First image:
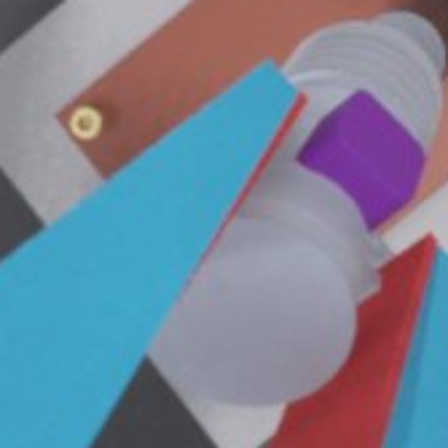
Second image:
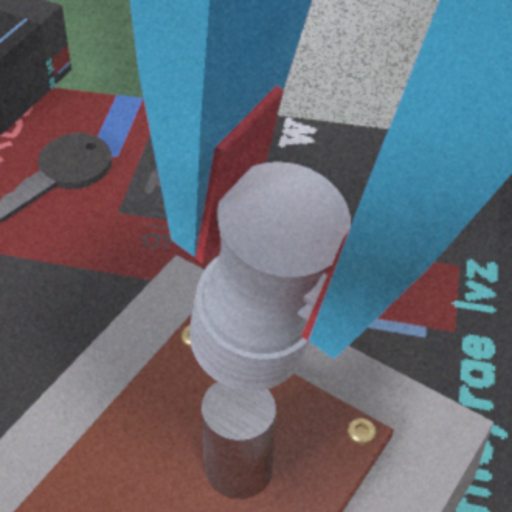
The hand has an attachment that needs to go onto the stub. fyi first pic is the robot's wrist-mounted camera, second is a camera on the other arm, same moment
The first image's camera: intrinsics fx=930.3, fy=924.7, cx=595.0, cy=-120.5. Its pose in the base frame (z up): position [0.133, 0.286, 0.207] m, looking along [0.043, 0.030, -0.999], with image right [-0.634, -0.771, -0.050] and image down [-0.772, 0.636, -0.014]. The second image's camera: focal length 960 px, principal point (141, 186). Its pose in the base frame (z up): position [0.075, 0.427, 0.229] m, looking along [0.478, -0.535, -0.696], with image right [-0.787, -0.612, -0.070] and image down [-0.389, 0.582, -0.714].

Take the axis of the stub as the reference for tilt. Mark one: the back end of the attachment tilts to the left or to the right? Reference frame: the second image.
right
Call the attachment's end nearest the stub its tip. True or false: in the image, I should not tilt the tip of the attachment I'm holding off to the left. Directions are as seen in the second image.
True
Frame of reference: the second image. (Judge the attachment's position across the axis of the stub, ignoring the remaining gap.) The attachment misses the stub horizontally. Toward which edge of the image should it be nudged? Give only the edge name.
left
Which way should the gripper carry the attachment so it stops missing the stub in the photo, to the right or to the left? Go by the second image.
It should carry it to the left.
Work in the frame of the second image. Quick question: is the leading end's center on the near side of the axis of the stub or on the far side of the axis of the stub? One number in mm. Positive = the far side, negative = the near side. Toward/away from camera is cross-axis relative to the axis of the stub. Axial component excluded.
0
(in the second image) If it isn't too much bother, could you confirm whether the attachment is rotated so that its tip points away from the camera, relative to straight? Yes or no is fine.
Yes
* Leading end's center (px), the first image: (362, 95)
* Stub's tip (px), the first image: (399, 57)
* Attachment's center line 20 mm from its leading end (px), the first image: (321, 172)
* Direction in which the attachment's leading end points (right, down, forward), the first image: [0.00, -0.23, 0.97]
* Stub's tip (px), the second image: (238, 407)
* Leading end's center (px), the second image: (247, 336)
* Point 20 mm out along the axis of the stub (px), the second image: (238, 350)
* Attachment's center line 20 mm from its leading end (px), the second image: (261, 289)
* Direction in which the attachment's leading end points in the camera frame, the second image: [-0.03, 0.54, 0.84]
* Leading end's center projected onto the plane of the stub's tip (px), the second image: (246, 408)
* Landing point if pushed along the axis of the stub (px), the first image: (408, 62)
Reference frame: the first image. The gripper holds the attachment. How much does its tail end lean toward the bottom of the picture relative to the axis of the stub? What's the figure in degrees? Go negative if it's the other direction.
14.2
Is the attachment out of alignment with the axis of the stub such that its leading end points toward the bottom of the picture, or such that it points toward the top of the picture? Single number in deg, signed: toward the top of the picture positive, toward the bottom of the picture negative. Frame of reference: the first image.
14.2
